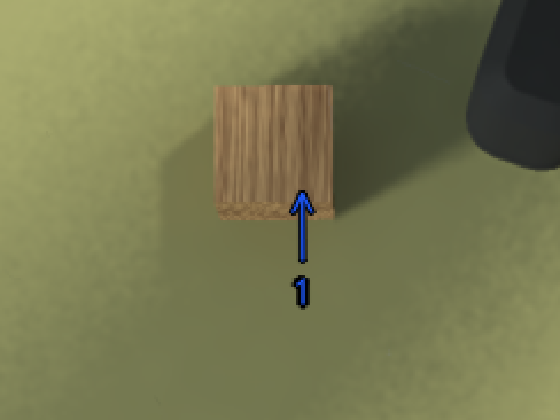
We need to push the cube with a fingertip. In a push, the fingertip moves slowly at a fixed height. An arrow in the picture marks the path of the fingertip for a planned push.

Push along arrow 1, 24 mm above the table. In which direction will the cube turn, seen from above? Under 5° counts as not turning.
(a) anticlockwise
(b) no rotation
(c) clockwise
a
